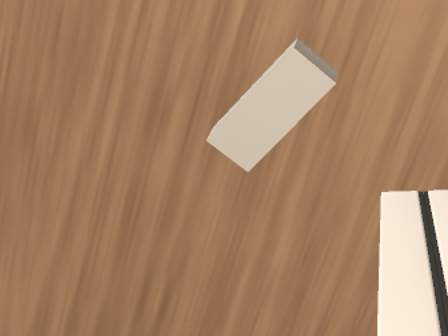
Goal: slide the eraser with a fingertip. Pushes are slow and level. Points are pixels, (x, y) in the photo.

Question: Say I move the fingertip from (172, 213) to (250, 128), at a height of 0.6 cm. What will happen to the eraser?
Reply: It slides along with almost no turn.
